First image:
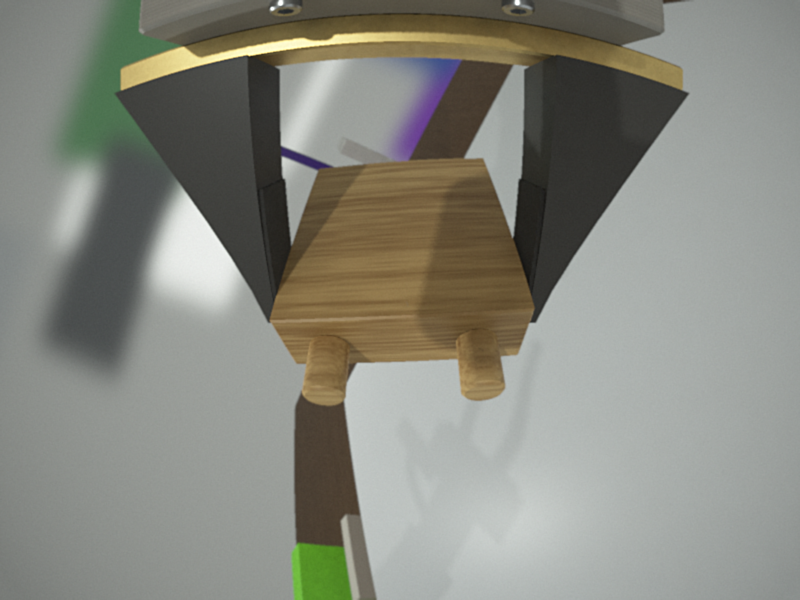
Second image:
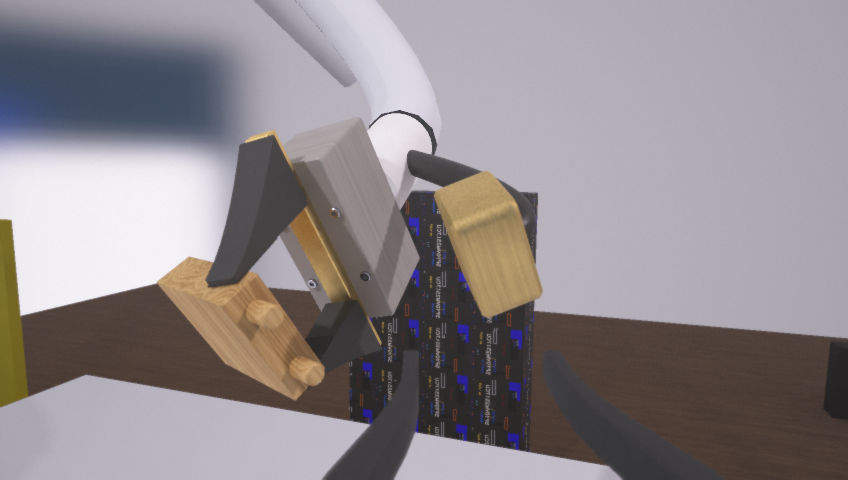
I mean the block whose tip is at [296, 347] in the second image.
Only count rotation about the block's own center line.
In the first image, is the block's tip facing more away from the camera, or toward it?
toward
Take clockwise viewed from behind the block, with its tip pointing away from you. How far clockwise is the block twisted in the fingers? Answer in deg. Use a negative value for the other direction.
4.3
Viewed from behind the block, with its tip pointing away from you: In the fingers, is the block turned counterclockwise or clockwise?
clockwise
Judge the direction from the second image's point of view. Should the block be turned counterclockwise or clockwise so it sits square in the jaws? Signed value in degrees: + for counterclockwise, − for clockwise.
-4.3
